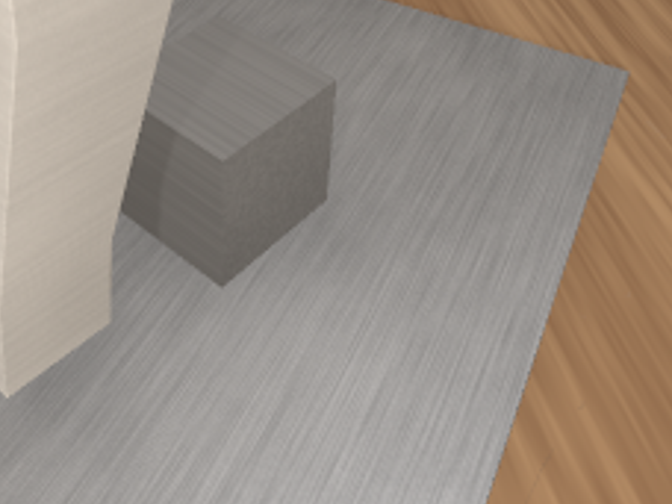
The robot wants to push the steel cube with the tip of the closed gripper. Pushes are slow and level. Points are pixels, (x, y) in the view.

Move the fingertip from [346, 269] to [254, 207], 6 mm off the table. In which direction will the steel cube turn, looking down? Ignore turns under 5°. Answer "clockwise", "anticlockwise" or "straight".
straight
